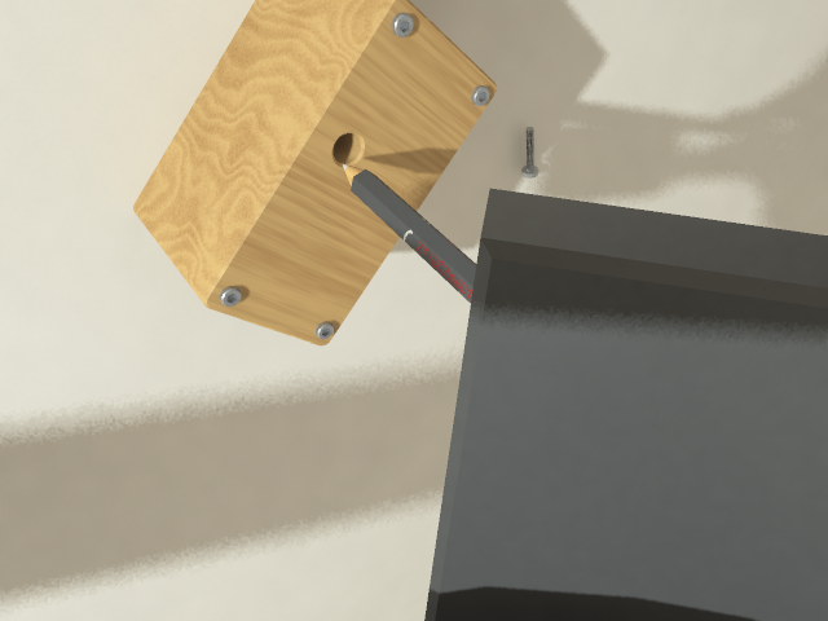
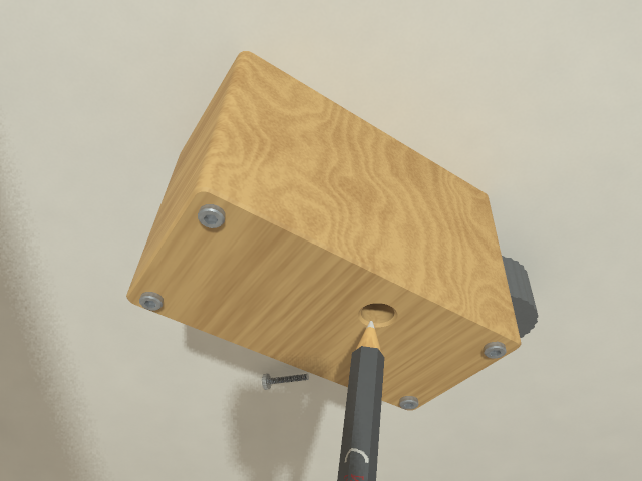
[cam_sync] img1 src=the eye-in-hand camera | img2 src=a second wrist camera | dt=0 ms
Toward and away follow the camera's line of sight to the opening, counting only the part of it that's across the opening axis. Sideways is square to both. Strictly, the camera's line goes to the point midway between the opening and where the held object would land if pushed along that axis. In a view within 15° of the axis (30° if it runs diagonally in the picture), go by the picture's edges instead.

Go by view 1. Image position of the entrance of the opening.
(348, 149)
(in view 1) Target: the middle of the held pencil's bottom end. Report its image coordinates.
(344, 165)
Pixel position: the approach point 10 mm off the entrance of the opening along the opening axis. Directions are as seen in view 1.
(369, 165)
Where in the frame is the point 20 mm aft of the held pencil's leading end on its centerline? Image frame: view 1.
(388, 205)
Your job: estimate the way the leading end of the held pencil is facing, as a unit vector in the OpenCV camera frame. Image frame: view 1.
[-0.56, -0.58, 0.59]
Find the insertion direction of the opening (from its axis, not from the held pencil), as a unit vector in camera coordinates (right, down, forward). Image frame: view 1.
[-0.57, -0.51, 0.64]
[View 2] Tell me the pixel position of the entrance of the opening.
(377, 315)
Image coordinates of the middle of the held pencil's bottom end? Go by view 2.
(371, 321)
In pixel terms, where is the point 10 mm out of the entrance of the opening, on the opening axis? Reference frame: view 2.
(378, 350)
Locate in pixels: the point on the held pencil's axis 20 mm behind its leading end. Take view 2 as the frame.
(364, 400)
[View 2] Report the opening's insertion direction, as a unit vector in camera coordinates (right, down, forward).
[0.05, -0.72, 0.70]
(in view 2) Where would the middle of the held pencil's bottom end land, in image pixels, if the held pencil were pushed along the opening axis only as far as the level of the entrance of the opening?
(371, 305)
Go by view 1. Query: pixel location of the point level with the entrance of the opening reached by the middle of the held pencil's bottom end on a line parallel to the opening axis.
(334, 158)
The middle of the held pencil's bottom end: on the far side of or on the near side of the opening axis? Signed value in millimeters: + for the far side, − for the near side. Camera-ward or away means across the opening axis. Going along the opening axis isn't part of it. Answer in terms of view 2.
-4.0
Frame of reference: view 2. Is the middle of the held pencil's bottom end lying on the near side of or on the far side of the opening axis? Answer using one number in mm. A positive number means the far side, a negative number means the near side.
-4.0
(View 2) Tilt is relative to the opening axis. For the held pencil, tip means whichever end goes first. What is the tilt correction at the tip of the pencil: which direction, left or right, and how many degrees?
Left, 5°
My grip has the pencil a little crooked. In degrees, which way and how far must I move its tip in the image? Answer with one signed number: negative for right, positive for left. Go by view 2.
5°
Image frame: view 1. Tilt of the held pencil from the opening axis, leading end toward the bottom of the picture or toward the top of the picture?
Up
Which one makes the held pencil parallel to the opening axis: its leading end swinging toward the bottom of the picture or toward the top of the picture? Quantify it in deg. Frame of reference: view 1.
3° down
